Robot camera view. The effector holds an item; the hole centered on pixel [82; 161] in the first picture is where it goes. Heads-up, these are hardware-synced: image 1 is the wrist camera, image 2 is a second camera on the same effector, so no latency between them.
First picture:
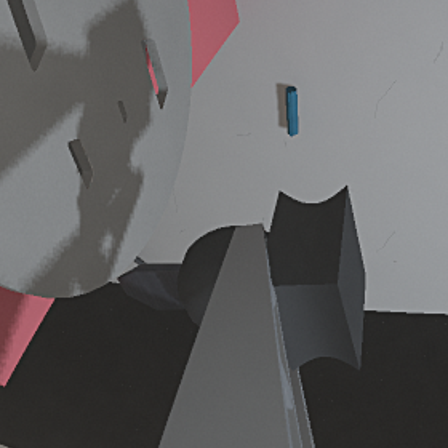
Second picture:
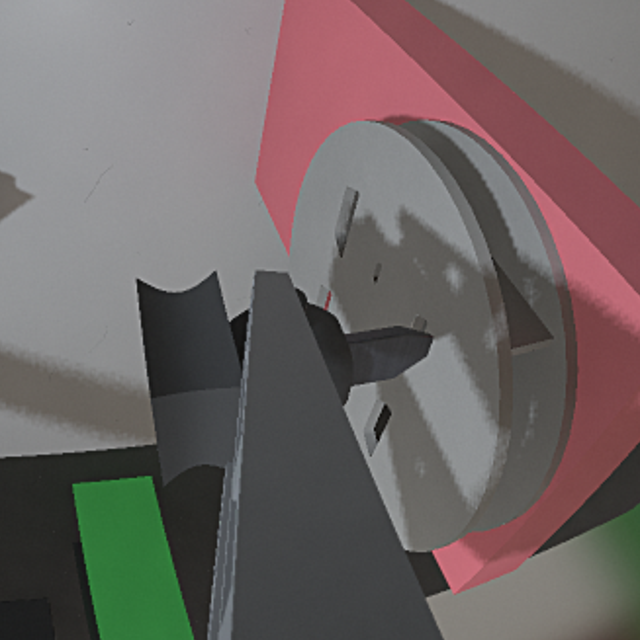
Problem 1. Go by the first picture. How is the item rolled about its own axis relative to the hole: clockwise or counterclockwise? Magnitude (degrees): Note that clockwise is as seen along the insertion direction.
0°
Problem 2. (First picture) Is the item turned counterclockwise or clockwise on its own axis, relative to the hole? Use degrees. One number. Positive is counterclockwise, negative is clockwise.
0
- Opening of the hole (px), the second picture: (414, 335)
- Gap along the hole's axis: 14 mm
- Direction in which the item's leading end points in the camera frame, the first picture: [-0.97, 0.10, 0.21]
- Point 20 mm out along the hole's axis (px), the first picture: (144, 163)
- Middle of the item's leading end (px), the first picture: (123, 284)
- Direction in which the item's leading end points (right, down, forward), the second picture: [0.96, -0.07, 0.28]
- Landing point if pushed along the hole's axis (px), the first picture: (79, 277)
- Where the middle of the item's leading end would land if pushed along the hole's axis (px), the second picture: (482, 332)
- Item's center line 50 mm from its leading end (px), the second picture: (197, 379)
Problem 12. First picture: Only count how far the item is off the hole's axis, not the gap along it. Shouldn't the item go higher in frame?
Yes
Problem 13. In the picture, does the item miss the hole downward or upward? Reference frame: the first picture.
It misses downward in the picture.
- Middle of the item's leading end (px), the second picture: (428, 343)
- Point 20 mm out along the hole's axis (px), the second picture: (347, 347)
